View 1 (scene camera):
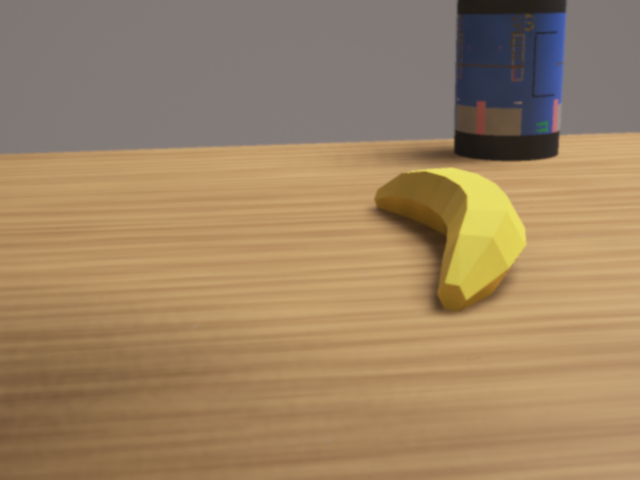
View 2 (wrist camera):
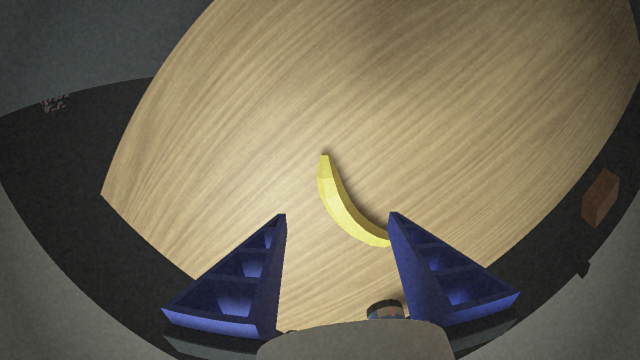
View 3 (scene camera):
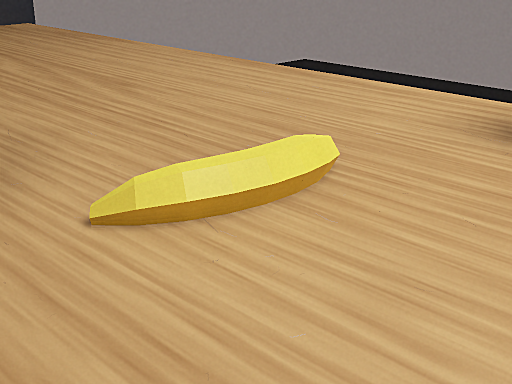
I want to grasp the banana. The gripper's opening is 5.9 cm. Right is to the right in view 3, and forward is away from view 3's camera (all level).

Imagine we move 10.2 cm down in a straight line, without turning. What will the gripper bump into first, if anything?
Nothing
